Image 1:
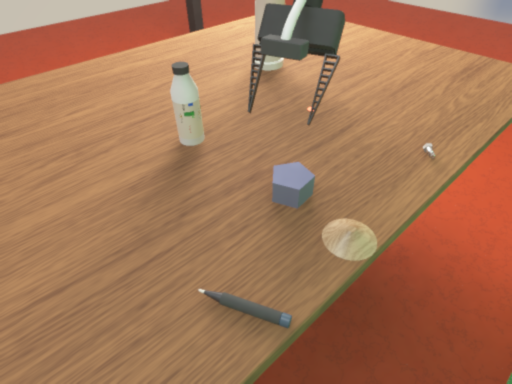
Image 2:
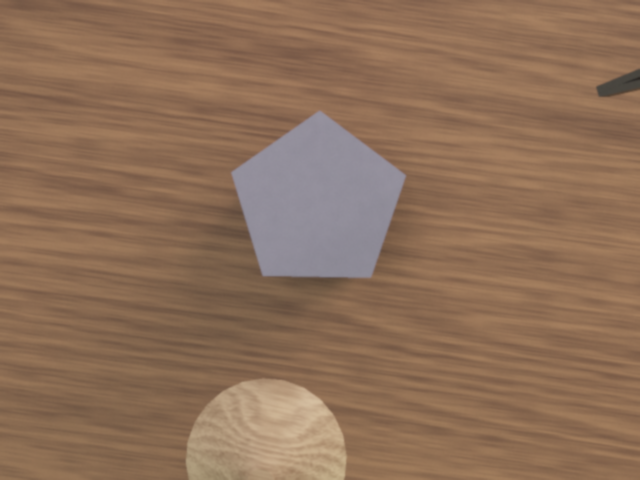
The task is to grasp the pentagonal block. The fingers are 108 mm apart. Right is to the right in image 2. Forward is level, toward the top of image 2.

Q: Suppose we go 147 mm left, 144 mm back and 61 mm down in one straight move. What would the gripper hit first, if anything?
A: Nothing
